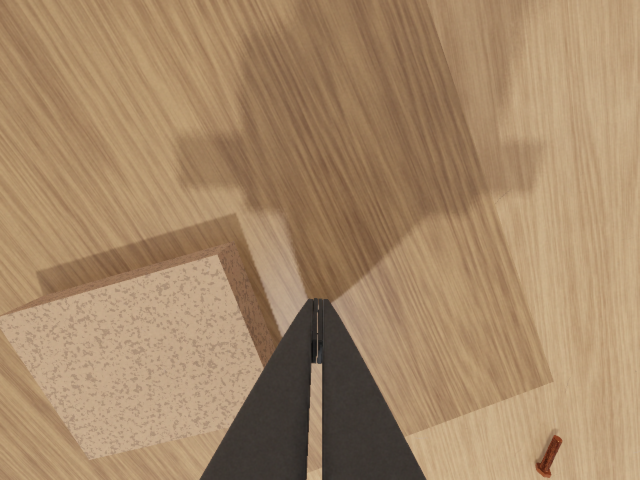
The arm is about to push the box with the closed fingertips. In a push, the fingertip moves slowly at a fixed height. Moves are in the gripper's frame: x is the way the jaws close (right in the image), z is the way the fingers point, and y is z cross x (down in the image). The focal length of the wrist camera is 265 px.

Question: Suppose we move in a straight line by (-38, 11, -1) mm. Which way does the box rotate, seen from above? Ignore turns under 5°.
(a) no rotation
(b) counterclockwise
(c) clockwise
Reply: a

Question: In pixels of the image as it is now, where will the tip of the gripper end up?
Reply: (237, 328)

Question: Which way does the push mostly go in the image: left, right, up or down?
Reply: left

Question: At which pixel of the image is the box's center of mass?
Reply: (159, 353)
